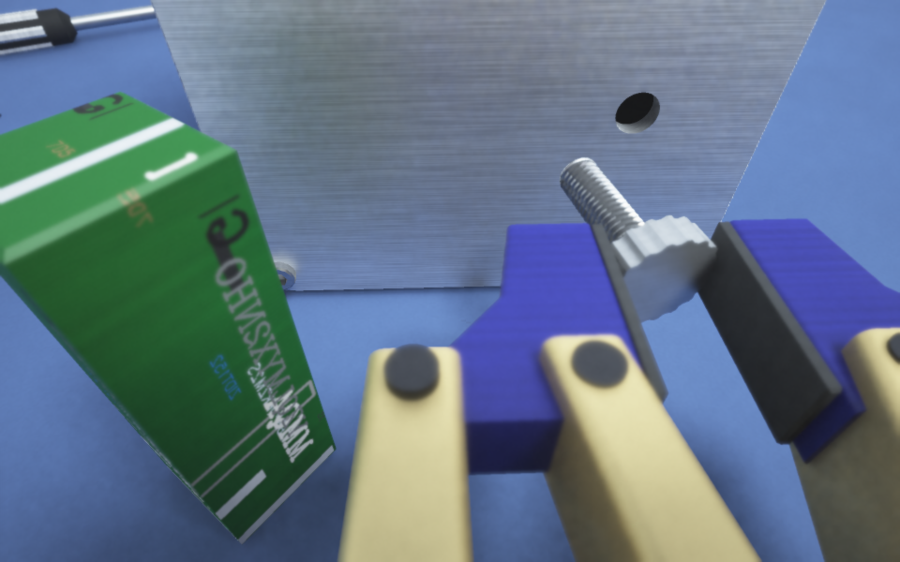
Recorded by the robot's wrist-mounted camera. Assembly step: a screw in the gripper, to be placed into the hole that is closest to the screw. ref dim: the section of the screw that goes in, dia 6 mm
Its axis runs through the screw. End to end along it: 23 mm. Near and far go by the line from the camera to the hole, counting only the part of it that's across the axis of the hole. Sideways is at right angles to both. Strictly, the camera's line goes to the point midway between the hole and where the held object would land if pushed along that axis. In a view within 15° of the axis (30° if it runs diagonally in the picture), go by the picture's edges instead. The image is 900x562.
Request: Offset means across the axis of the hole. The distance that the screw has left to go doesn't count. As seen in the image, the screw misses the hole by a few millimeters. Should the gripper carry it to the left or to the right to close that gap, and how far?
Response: To the right, 11.4 mm
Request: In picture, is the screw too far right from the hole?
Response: No
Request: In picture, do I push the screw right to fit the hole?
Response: Yes
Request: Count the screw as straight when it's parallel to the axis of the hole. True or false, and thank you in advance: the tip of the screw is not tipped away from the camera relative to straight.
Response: True
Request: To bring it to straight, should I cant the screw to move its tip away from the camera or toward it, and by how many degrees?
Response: Tip away from the camera, 10°
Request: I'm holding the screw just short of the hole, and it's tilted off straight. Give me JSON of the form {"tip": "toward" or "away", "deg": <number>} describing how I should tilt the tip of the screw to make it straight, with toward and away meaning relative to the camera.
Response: {"tip": "away", "deg": 10}
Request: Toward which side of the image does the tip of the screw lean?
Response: Left
